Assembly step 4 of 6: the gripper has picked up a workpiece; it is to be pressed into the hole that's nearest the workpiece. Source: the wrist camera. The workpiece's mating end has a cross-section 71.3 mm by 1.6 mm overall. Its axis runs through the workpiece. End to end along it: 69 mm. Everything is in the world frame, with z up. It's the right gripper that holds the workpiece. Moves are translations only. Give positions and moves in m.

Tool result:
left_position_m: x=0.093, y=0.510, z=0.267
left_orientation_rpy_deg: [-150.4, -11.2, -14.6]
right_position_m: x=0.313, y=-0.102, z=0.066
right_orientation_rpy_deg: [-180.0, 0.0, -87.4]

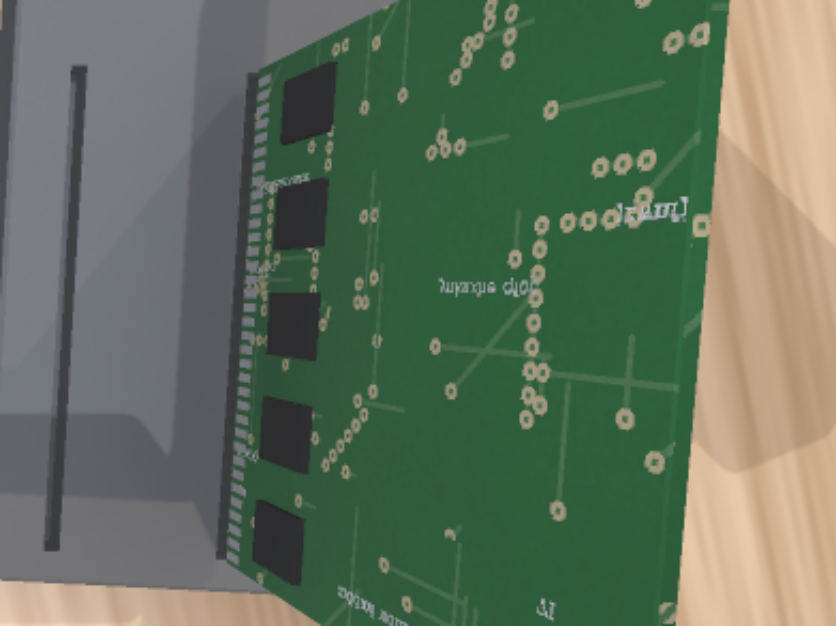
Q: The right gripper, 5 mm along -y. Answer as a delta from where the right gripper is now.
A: x=0.000, y=-0.005, z=0.000
